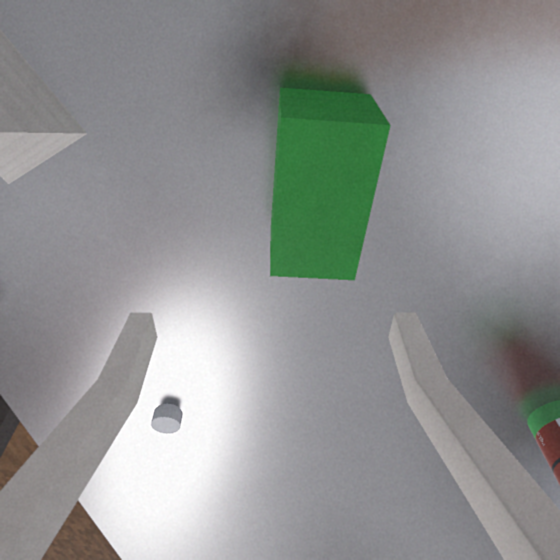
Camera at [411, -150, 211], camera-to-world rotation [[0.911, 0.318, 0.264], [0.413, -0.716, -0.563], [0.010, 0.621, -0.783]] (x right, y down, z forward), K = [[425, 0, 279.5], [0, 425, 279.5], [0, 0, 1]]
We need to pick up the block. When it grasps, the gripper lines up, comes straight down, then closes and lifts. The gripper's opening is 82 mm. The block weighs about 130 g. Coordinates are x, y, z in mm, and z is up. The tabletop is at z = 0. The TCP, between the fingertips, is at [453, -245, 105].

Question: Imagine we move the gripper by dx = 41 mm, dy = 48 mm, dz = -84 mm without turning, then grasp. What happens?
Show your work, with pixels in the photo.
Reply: Open fingertips: [307, 155] and [483, 156]
Their height above the table: 21 mm
Way in: a finger hits the block at [307, 189].
Answer: A finger hits the block on the way in.

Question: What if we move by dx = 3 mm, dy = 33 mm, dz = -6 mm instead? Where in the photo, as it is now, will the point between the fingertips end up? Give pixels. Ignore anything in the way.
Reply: [323, 247]

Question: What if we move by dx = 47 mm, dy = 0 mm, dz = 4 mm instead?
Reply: [389, 369]
